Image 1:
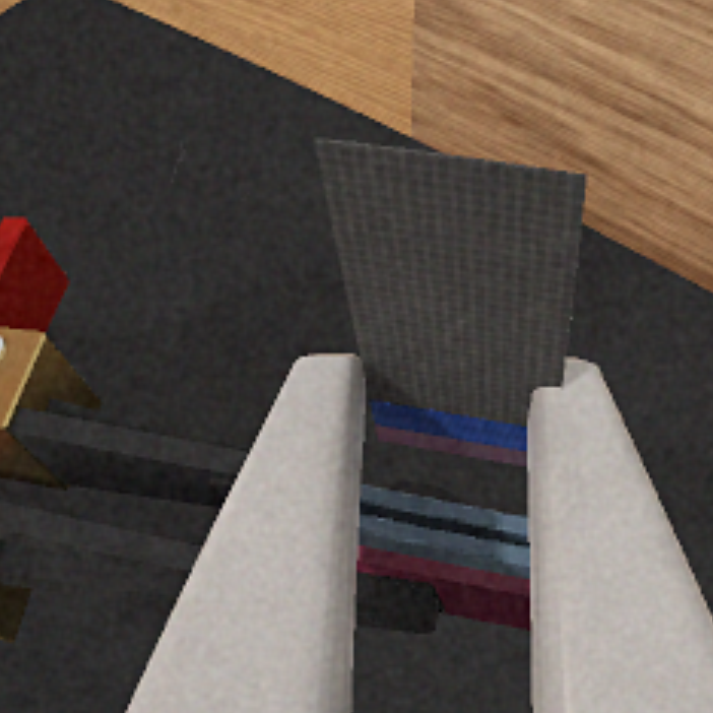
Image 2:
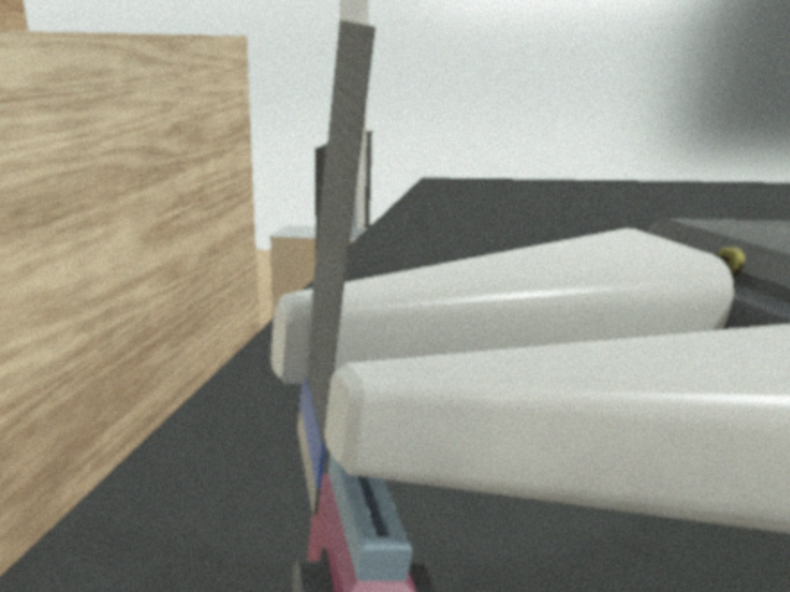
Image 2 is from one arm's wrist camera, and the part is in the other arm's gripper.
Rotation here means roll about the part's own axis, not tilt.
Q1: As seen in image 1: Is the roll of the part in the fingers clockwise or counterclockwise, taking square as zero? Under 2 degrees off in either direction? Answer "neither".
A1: Clockwise

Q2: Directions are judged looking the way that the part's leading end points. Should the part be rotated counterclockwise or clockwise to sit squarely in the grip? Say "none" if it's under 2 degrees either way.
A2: Counterclockwise

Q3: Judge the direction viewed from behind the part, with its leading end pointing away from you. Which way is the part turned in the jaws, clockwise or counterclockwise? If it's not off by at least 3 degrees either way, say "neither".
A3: Clockwise

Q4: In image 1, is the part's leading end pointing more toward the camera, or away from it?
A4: Away
